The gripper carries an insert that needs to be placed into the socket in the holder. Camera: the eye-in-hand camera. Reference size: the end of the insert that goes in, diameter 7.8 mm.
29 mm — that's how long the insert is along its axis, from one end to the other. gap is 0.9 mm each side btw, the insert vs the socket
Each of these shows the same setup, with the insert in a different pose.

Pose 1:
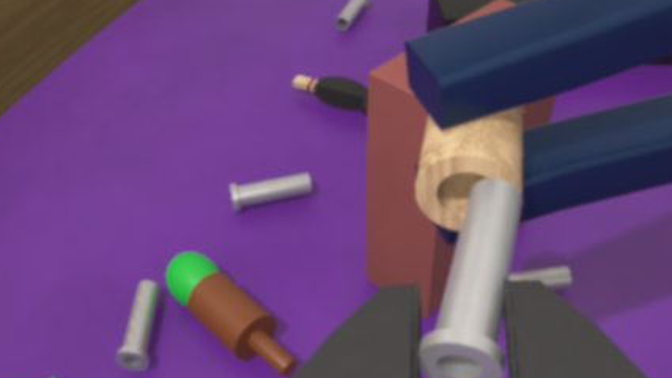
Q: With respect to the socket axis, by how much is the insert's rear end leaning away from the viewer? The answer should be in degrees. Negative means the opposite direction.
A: 0
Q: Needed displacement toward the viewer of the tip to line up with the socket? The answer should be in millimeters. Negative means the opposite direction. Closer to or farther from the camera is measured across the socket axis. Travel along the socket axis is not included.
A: -3.1
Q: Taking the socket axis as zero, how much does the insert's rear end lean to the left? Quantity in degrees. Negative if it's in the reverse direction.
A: 6
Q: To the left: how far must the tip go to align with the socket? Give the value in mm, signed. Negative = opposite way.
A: 4.2
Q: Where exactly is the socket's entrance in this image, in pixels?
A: [467, 195]
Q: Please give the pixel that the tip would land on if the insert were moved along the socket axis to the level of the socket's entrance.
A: [497, 182]
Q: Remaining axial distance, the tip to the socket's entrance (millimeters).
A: 3.3 mm

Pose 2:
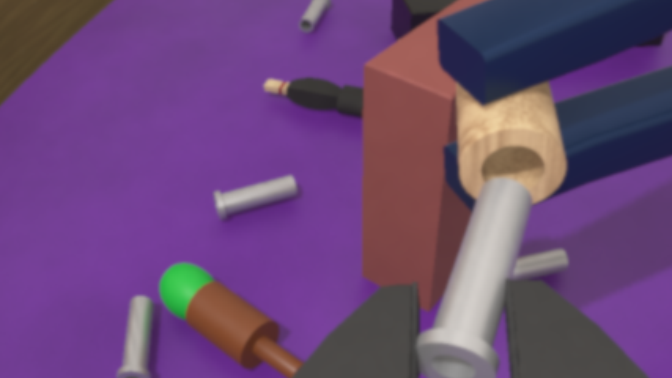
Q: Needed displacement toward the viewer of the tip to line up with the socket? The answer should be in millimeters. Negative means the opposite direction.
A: -0.3
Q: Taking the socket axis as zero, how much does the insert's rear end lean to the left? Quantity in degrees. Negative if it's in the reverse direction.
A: 16
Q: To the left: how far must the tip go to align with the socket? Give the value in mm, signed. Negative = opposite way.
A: -1.5
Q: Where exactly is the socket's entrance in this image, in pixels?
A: [512, 170]
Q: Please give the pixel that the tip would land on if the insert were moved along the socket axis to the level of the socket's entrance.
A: [503, 169]
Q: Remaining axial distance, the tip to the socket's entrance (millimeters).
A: 6.0 mm

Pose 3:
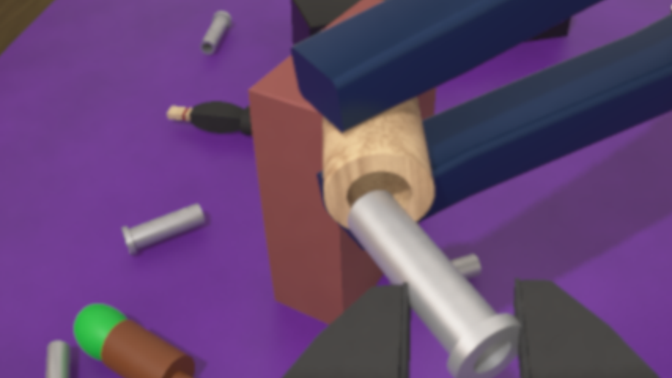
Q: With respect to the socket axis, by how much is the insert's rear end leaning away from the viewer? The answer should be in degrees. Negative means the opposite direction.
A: 0
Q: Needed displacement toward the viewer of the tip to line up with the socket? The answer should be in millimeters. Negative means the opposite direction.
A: -0.1
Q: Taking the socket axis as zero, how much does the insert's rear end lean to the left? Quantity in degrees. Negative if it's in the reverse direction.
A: -26
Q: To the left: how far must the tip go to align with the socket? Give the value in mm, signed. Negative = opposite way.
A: -1.4
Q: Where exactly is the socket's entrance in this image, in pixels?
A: [379, 195]
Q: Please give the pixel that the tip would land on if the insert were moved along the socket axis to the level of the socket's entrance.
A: [369, 196]
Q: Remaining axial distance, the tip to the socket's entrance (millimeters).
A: 3.4 mm
